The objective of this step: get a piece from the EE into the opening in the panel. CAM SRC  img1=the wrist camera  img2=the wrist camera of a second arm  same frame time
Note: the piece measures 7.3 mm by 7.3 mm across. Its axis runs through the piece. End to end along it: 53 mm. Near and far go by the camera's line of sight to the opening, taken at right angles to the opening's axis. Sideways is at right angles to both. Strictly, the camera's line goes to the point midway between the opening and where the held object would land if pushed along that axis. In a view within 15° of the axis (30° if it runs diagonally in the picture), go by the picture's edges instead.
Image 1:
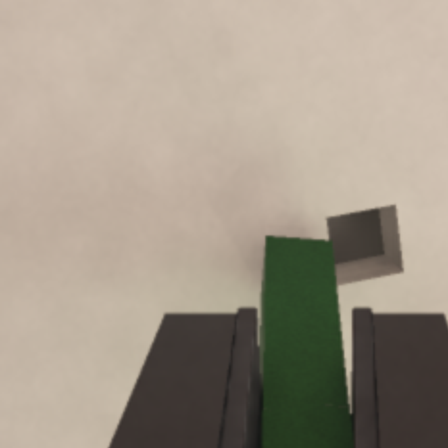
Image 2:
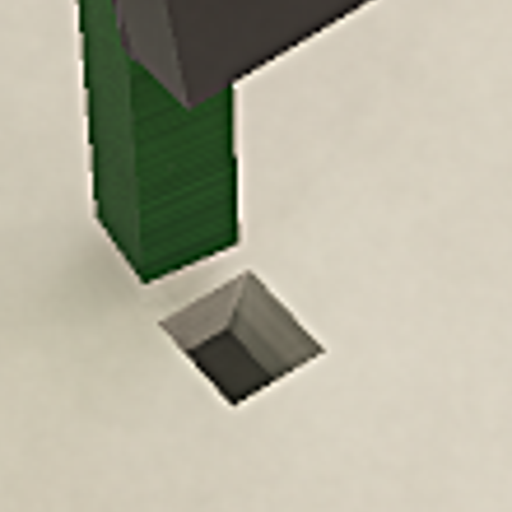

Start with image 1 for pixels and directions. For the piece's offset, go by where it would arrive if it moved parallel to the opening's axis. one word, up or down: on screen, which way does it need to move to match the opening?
up
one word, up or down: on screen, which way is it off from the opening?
down
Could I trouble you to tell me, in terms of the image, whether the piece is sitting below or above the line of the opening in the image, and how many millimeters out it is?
Below, 1 mm
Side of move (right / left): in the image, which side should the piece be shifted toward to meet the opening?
Right
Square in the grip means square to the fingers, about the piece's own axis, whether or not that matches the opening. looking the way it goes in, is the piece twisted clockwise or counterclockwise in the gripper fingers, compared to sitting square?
clockwise
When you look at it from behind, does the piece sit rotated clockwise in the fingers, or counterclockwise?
clockwise
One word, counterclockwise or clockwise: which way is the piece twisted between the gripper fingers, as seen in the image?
clockwise
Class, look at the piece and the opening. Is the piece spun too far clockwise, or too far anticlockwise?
clockwise
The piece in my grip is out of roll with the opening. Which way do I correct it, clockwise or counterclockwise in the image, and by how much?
Counterclockwise, by 12.0°.
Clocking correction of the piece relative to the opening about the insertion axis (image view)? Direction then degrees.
CCW 12.0 deg
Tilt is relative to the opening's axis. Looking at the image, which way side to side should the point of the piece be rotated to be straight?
Left
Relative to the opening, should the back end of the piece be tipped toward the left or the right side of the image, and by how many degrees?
Toward the right side, 11.8 degrees
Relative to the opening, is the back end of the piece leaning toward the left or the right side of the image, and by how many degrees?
Toward the left side, 11.8 degrees
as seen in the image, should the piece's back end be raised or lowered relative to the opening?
it should be raised.
